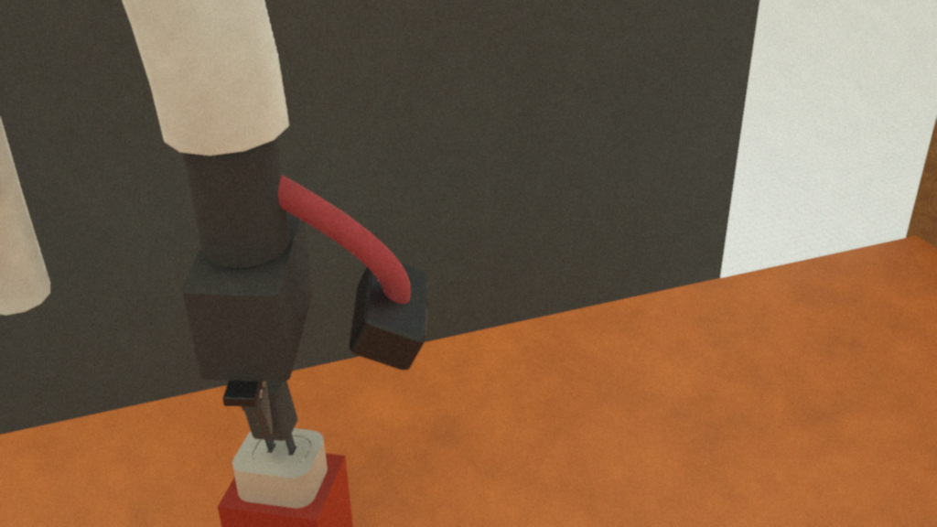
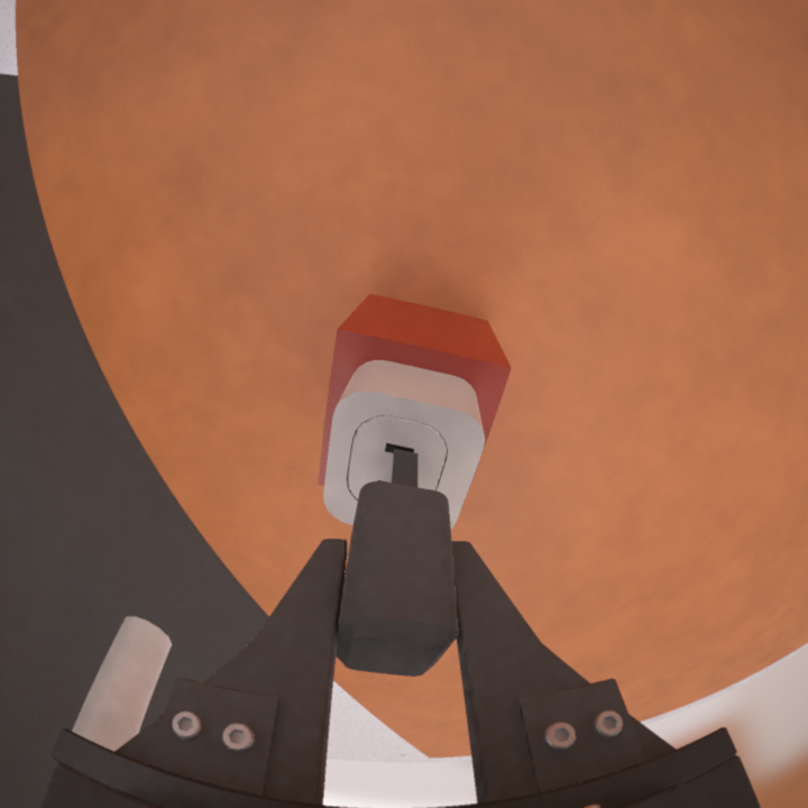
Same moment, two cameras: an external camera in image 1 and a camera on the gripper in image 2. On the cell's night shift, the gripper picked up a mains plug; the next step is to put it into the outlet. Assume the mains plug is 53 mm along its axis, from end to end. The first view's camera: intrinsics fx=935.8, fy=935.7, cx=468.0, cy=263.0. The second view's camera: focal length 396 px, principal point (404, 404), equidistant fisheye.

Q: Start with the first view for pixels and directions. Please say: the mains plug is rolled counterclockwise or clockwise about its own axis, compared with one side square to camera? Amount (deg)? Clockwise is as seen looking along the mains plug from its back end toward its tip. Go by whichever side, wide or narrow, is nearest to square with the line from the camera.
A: clockwise, 33°
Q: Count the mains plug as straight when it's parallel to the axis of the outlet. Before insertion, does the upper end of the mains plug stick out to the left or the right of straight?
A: left
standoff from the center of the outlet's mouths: 1.1 mm
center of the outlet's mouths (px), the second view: (395, 469)
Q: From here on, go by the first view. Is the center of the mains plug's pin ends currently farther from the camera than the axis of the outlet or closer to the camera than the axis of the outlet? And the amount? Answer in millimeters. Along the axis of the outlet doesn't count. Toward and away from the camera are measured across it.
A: closer, 1.7 mm
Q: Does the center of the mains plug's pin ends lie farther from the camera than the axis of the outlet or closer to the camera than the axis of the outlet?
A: closer
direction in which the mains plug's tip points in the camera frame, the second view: [0.02, -0.52, 0.85]
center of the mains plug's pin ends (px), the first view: (282, 449)
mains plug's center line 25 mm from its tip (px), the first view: (272, 418)
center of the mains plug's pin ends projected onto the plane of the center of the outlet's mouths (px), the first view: (282, 451)
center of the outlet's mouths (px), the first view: (282, 449)
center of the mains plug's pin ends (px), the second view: (400, 470)
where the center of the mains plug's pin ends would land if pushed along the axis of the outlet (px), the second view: (400, 467)
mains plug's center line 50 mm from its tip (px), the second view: (392, 643)
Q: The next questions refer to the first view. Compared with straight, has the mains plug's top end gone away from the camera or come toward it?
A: Toward
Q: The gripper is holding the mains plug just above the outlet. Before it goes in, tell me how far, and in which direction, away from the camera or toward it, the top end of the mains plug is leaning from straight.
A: 2 degrees, toward the camera
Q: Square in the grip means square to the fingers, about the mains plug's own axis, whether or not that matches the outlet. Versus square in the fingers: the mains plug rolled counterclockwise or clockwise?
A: clockwise
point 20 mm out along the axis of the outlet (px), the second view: (386, 518)
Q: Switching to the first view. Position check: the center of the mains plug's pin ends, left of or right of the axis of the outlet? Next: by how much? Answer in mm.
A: 0.0 mm
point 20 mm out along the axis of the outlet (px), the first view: (277, 422)
